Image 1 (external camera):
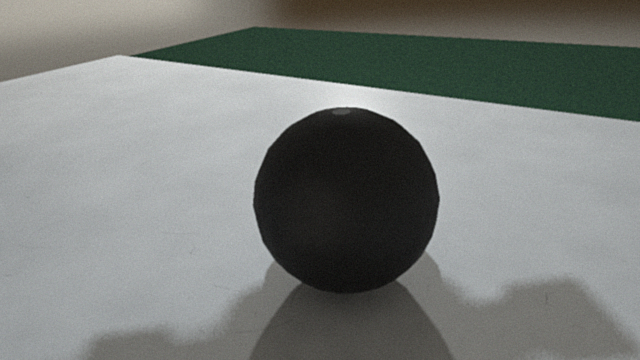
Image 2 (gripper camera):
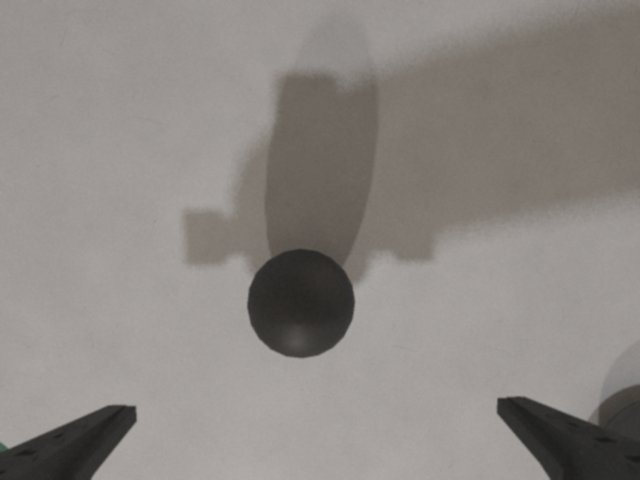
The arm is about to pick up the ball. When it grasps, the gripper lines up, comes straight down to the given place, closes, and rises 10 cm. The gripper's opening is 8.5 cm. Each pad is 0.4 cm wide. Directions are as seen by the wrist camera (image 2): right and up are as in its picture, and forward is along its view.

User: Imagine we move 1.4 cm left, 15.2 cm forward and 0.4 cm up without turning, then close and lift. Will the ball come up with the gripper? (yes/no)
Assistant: yes

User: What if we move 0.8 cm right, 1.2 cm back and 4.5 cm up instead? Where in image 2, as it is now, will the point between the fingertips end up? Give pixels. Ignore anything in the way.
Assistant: (356, 217)

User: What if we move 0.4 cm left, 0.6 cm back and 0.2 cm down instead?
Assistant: (299, 428)

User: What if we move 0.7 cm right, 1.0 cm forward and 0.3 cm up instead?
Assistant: (345, 379)

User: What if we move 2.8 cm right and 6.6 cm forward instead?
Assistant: (385, 337)

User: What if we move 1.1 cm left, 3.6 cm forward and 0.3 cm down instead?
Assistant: (284, 368)

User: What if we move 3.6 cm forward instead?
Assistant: (318, 360)

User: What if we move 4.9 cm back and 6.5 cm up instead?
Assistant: (315, 3)
